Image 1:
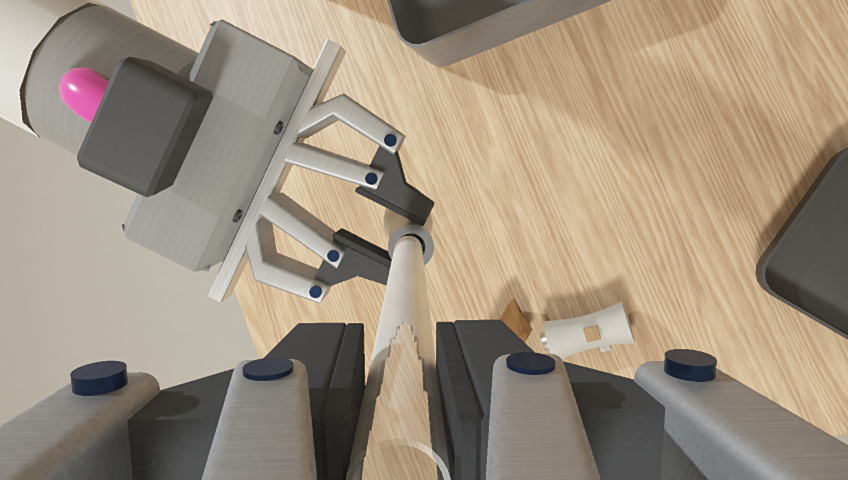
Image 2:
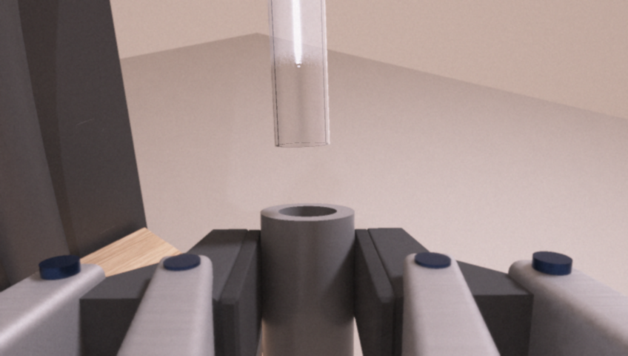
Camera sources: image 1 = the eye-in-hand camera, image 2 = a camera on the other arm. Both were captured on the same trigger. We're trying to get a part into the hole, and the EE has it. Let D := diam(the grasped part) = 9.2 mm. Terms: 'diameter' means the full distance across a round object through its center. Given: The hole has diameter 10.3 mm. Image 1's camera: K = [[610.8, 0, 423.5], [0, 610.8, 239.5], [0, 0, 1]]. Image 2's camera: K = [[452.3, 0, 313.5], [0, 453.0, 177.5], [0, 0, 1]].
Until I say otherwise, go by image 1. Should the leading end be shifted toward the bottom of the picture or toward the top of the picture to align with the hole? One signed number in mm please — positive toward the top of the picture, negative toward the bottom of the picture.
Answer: -1.5
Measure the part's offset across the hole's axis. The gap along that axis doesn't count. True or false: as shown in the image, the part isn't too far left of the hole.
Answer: False
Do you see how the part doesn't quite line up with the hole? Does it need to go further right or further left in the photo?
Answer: It needs to go further right.
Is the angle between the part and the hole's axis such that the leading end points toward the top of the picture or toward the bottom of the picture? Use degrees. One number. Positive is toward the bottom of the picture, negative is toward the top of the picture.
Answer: 3
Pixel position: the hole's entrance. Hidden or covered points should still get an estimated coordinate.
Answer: [411, 247]
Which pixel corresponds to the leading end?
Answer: [408, 249]
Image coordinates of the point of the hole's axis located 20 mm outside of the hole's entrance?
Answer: [412, 258]
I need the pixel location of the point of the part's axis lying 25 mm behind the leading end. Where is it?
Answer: [407, 260]
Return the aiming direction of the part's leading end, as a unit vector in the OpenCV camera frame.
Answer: [-0.02, -0.12, 0.99]
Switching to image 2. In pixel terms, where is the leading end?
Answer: [302, 144]
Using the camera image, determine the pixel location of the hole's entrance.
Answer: [307, 211]
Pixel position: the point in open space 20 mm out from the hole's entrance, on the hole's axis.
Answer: [306, 94]
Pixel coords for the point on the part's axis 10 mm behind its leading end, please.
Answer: [299, 83]
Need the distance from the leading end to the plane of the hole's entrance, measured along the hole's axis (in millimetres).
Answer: 11.6 mm
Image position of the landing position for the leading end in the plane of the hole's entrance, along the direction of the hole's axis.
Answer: [302, 212]
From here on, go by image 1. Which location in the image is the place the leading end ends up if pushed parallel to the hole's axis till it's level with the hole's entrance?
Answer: [407, 243]
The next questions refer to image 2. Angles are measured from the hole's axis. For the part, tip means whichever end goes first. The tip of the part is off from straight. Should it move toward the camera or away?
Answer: toward
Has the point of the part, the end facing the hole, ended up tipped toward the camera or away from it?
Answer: Away from it
